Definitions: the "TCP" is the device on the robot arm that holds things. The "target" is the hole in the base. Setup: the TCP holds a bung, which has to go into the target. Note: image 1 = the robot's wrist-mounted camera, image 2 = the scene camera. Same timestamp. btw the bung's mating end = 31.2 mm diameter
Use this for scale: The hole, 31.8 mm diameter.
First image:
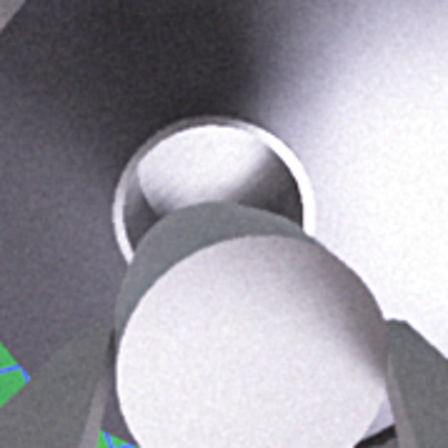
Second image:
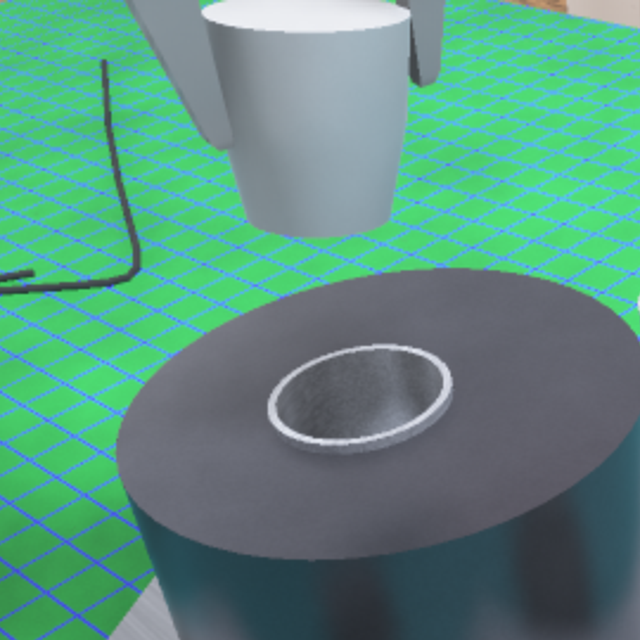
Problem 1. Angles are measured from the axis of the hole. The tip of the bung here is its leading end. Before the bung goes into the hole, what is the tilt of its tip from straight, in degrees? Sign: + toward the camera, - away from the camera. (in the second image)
+6.0°
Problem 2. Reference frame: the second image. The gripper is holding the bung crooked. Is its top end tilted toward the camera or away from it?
away
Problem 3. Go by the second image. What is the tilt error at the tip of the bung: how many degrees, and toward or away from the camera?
6.0° toward the camera
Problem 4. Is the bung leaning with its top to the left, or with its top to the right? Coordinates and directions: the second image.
Top to the right
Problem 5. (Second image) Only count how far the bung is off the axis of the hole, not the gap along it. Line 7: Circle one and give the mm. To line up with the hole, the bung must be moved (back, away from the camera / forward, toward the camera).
Forward, toward the camera, 1.1 mm
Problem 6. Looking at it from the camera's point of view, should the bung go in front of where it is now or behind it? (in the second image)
front
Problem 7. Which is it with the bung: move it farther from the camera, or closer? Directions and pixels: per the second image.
Move it closer to the camera, 1.1 mm.
